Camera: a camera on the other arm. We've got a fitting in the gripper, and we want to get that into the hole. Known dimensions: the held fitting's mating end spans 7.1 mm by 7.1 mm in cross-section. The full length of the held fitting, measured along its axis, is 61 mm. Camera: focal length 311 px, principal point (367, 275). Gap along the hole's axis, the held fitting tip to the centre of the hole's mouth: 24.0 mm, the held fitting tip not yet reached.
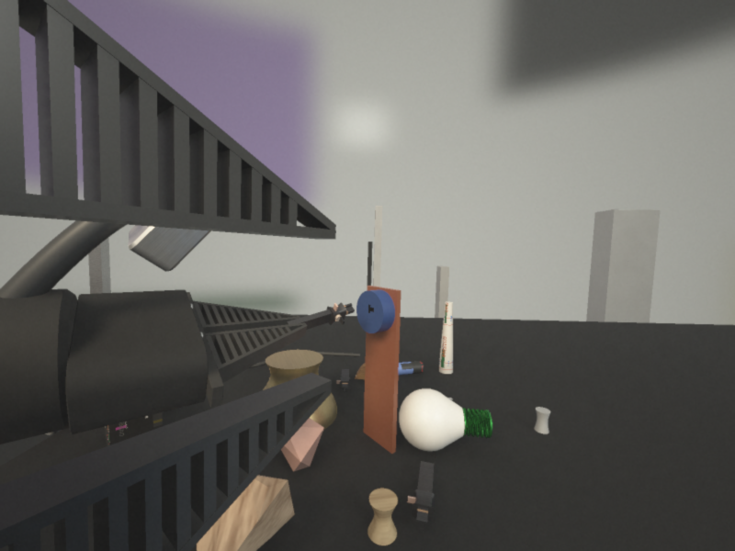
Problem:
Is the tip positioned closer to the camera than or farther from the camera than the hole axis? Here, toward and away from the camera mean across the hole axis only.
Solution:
Closer
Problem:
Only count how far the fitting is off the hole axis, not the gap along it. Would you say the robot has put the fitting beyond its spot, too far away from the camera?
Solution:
No
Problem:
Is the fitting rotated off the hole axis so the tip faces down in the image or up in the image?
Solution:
Up
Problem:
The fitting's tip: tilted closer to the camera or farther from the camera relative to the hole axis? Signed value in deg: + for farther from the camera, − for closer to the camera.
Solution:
-3
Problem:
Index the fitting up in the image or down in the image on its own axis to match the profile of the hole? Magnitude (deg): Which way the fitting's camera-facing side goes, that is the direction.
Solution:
Can't tell exactly from this view: somewhere between 71 deg up and 22 deg up. A closer look or another angle would help.
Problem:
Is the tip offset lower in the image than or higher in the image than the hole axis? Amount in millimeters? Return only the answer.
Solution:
3 mm higher
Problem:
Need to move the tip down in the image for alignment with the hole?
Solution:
Yes
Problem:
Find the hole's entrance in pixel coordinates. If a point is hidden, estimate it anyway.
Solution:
(371, 309)
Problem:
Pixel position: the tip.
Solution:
(352, 308)
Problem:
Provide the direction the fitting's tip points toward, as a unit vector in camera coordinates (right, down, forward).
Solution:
[0.79, -0.19, 0.59]
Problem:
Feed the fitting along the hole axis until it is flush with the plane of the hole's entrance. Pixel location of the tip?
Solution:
(373, 306)
